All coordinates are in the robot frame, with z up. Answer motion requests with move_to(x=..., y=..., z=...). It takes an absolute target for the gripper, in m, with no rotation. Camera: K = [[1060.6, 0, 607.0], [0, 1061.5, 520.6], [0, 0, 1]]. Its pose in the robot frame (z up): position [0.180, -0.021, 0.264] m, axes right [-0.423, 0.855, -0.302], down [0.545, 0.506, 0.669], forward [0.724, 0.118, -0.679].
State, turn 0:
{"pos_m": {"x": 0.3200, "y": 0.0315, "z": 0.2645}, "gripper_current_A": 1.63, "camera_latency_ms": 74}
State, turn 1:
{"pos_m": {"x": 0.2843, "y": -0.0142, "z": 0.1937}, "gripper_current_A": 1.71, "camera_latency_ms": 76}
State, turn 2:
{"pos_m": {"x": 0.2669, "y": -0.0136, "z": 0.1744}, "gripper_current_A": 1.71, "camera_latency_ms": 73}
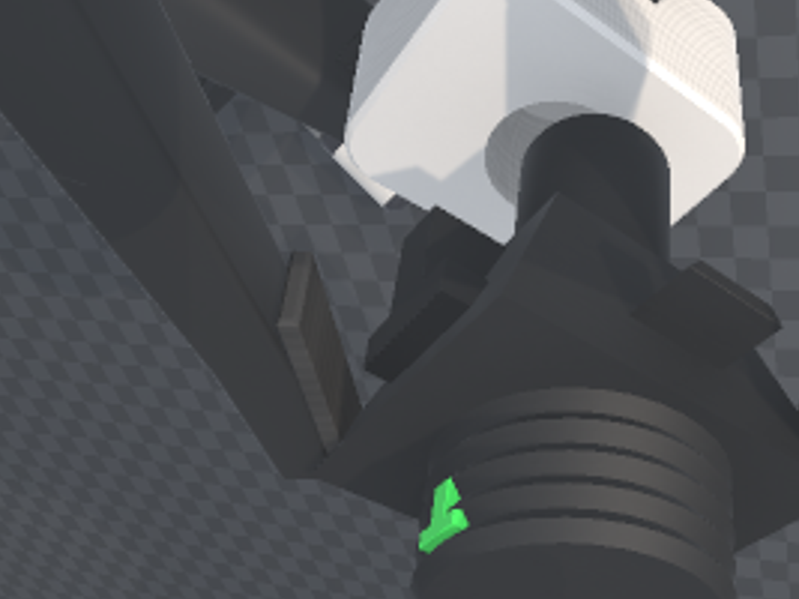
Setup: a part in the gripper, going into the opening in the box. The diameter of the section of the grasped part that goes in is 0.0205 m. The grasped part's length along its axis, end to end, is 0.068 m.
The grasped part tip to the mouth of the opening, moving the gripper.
move_to(x=0.2719, y=-0.0193, z=0.1694)

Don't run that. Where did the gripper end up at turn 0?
{"x": 0.3200, "y": 0.0315, "z": 0.2645}

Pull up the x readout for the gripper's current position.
0.2669 m
